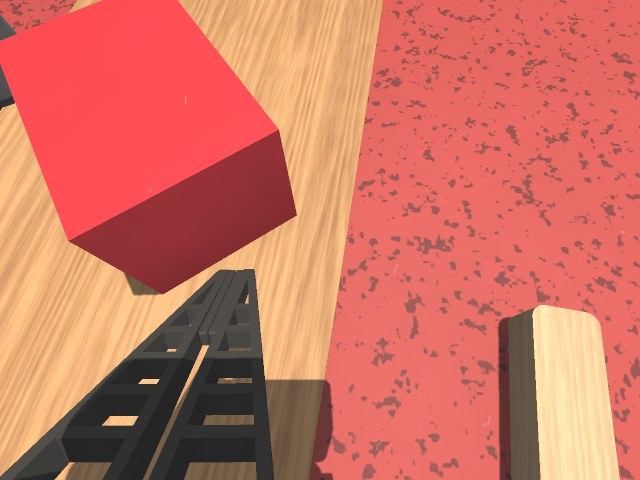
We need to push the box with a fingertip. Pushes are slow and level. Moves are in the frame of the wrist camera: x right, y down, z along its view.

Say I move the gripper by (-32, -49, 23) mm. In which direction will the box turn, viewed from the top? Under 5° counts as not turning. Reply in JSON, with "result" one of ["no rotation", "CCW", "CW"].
{"result": "no rotation"}
